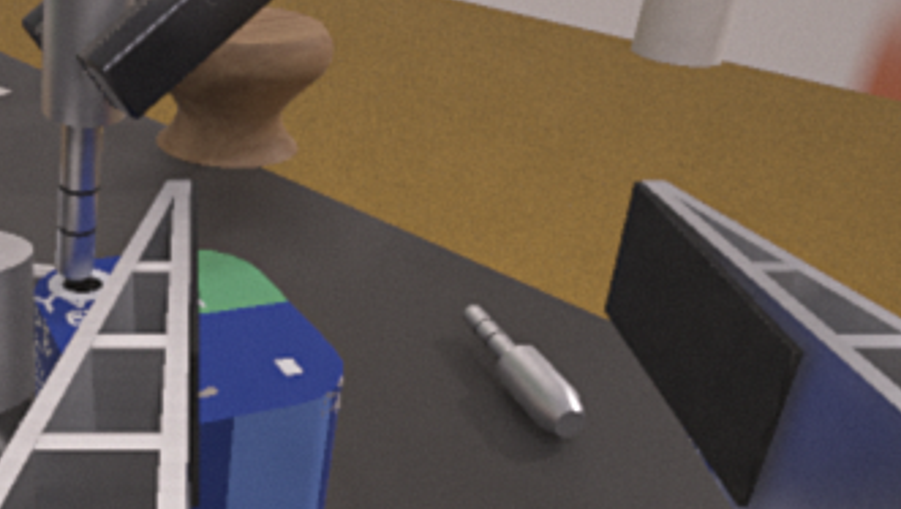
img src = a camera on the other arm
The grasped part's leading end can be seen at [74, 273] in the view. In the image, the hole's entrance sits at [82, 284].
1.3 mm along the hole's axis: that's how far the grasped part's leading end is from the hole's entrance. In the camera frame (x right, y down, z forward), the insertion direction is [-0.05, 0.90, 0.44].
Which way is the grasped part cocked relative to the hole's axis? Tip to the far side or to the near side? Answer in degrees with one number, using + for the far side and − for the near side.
6
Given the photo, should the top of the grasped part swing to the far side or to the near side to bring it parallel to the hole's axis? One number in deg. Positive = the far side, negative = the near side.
6
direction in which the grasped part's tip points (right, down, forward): [-0.11, 0.84, 0.52]
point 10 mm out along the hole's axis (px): [82, 230]
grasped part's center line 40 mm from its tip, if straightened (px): [74, 38]
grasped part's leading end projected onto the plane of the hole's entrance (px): [74, 280]
